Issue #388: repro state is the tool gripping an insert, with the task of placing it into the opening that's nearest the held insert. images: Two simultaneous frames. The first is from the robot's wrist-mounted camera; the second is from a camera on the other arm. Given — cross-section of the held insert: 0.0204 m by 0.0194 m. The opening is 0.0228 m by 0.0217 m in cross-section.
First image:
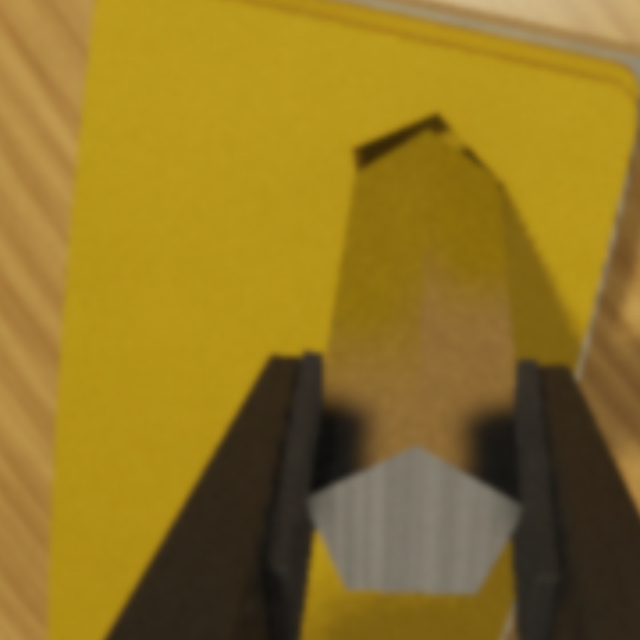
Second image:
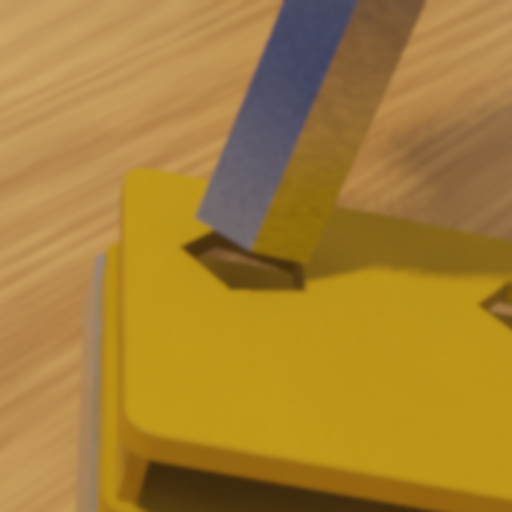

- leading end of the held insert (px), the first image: (425, 197)
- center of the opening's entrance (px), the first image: (422, 190)
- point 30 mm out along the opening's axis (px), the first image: (372, 258)
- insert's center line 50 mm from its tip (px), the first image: (417, 417)
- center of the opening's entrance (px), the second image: (248, 260)
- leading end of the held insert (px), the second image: (252, 236)
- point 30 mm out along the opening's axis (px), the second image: (300, 91)
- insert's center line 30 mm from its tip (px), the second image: (327, 61)
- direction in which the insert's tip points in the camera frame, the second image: [-0.34, 0.82, 0.45]
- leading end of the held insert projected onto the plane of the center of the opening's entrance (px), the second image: (245, 256)
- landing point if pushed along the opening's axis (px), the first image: (431, 190)
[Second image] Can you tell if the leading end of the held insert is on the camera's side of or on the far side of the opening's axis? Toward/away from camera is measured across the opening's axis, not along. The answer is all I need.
far side
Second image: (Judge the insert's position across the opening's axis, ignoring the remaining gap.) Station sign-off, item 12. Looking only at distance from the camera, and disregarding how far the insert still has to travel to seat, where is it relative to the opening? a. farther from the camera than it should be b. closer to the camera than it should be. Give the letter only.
a
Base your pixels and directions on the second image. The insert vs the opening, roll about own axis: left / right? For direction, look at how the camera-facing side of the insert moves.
right
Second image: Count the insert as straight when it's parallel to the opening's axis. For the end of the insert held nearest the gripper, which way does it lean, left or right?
right
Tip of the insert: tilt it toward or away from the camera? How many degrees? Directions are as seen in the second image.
Away, 14°
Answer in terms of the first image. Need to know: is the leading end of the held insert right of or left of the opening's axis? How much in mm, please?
right, 1.3 mm
